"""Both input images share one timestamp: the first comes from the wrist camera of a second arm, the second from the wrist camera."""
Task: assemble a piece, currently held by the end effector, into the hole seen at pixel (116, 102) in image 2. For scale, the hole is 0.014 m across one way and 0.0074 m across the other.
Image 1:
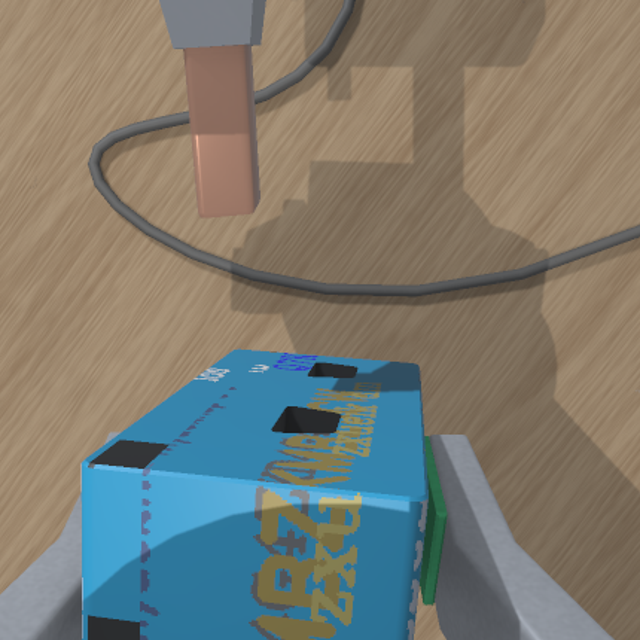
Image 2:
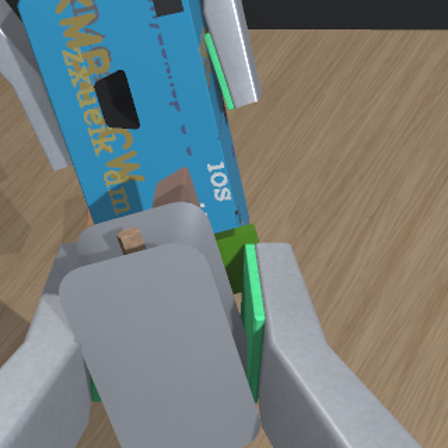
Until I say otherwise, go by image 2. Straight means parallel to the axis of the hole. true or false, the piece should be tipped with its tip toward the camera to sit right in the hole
true

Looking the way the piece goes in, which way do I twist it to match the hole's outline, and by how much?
Clockwise, 5°

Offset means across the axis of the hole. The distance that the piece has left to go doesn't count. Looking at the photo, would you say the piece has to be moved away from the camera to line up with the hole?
No

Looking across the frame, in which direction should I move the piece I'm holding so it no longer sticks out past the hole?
To the left.

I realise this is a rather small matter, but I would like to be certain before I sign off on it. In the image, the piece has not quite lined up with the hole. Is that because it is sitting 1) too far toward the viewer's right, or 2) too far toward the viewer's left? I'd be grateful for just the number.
1

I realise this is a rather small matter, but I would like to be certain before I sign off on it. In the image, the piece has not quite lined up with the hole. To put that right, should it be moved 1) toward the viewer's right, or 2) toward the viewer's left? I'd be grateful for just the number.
2
